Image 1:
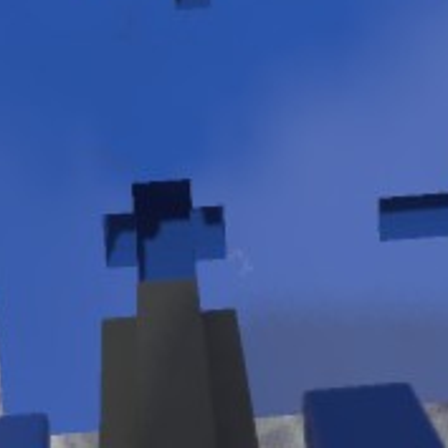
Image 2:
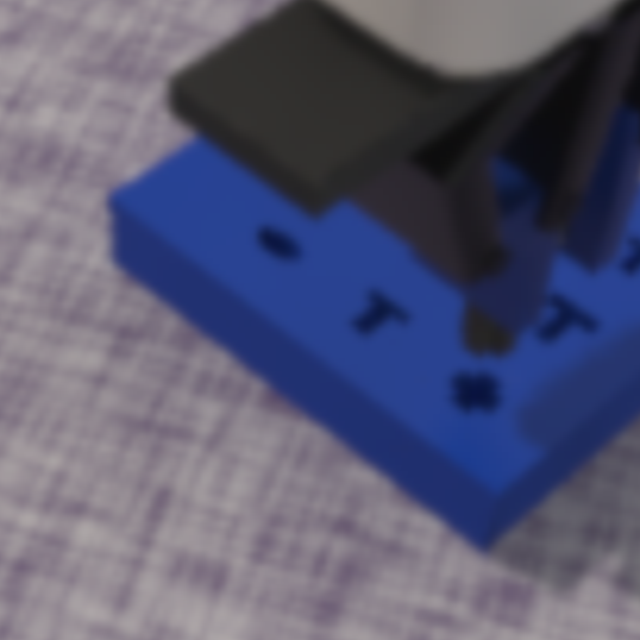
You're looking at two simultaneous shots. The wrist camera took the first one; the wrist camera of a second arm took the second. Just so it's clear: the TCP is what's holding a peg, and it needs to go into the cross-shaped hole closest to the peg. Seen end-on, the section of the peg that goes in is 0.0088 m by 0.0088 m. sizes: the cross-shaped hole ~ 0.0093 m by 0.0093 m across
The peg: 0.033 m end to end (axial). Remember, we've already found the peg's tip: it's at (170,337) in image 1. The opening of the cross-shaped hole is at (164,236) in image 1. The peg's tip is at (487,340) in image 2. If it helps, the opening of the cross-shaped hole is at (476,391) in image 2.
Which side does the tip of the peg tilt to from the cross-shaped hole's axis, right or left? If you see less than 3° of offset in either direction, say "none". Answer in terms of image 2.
none

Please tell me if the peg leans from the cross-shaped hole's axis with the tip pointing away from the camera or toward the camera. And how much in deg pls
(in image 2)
0°

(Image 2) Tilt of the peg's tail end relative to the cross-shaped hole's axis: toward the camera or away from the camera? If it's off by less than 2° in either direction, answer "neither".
neither
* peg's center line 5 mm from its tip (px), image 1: (174,384)
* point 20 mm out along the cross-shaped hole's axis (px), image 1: (177,404)
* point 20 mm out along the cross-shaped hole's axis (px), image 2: (493,310)
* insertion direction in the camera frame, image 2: [-0.06, 0.55, 0.83]
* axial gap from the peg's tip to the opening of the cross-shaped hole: 13 mm
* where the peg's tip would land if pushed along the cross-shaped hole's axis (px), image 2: (476,392)
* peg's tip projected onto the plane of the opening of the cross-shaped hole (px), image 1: (163,237)
